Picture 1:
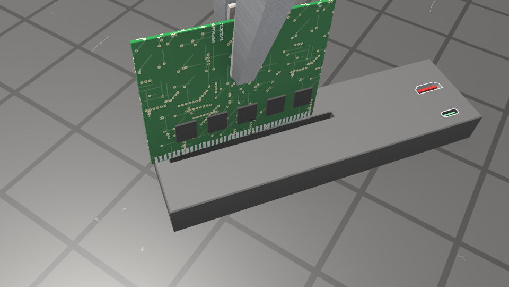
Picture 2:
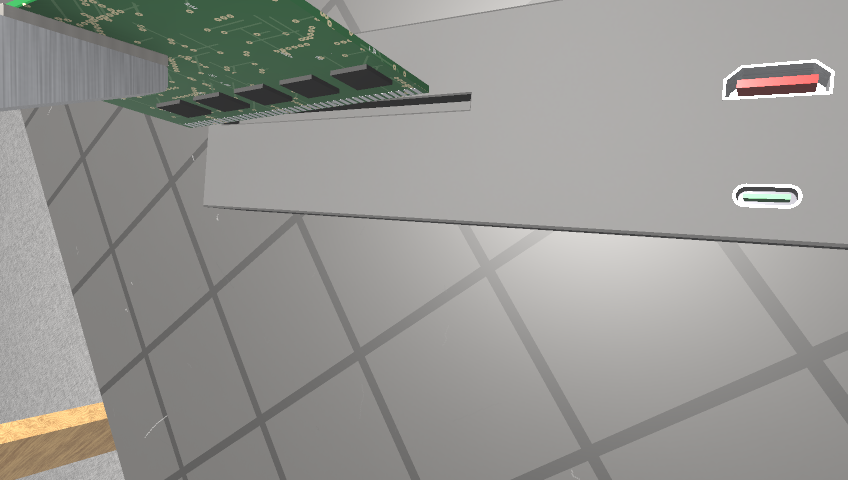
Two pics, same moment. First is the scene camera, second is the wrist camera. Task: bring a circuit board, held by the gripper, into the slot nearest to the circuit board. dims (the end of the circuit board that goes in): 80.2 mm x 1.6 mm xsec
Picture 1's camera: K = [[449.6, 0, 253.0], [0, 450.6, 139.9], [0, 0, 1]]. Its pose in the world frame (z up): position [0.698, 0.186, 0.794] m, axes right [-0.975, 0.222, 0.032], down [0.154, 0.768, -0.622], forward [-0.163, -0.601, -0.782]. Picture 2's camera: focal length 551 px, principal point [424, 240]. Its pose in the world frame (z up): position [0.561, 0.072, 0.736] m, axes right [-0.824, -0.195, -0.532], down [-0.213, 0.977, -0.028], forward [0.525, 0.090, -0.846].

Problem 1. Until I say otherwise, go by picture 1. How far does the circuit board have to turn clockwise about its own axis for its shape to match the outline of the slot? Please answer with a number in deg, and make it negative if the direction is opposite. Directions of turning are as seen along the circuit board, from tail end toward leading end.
4
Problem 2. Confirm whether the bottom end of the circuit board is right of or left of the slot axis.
Left
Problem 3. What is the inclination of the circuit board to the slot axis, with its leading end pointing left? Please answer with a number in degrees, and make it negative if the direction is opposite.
1
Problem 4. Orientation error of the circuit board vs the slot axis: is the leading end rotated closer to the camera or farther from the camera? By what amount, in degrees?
4 deg closer
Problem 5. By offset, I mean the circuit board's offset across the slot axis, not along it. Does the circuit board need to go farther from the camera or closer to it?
Farther from the camera, by 3.2 mm.
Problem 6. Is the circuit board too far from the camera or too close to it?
Too close to the camera, by 3.2 mm.
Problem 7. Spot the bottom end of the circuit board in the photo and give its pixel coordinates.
[236, 137]
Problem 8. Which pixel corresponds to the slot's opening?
[255, 135]
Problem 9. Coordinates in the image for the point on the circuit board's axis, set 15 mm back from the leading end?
[237, 113]
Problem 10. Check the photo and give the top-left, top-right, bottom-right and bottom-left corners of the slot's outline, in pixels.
[169, 156], [331, 111], [334, 116], [171, 162]
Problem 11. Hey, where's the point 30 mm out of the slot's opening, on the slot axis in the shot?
[257, 90]
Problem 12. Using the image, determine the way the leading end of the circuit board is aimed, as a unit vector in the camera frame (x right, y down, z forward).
[-0.06, 0.68, 0.73]
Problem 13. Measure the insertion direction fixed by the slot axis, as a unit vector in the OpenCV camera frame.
[-0.03, 0.62, 0.78]
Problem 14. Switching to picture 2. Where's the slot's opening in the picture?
[327, 111]
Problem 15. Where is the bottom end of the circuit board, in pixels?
[294, 110]
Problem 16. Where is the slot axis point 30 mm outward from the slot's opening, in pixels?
[229, 78]
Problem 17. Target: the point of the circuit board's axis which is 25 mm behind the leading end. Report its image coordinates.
[216, 77]
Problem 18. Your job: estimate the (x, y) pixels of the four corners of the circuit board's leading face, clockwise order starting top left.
[195, 122], [422, 87], [422, 94], [195, 127]
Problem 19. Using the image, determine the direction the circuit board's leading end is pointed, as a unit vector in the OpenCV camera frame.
[0.49, 0.09, 0.87]
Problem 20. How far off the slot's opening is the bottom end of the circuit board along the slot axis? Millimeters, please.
2.3 mm
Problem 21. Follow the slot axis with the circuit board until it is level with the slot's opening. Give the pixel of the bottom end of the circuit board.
[300, 112]
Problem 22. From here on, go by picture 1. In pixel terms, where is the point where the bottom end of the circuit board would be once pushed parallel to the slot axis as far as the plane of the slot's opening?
[236, 140]
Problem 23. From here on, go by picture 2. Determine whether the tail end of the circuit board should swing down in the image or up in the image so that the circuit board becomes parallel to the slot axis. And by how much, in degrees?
4 deg down
